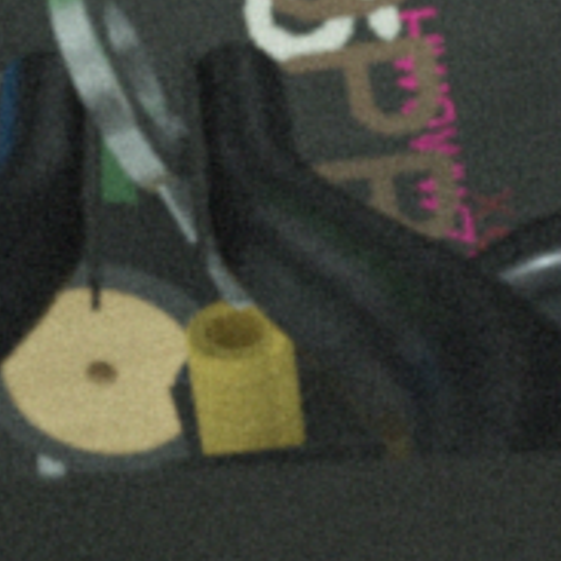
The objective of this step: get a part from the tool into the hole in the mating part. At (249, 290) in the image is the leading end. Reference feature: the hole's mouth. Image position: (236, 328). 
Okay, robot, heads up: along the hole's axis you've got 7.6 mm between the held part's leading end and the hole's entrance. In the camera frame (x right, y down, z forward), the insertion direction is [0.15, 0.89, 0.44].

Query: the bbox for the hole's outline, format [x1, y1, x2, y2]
[207, 309, 266, 347]
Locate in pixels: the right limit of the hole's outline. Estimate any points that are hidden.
(266, 324)
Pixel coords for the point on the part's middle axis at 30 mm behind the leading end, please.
(102, 40)
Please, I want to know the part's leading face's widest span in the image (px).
51 px
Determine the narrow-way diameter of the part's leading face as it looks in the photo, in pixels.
29 px
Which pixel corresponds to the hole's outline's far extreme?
(234, 310)
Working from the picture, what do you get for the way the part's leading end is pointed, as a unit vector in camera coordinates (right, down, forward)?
[0.45, 0.79, 0.41]
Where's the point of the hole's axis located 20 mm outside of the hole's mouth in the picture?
(210, 158)
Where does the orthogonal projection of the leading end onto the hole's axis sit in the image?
(227, 266)
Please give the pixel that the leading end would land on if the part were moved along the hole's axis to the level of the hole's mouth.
(258, 353)
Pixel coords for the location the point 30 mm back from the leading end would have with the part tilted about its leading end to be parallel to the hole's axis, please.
(208, 7)
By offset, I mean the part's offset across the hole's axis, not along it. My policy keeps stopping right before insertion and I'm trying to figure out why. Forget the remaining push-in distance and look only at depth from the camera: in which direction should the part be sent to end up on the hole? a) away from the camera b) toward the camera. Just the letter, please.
a
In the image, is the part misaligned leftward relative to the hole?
No
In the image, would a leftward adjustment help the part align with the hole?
Yes
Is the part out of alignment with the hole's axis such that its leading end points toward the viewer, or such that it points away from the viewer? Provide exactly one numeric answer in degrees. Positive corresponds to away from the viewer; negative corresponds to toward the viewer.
0
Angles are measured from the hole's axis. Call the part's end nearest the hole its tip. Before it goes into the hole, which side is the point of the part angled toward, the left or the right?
It's angled toward the right.
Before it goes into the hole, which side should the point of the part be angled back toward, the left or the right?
It should be angled back toward the left.
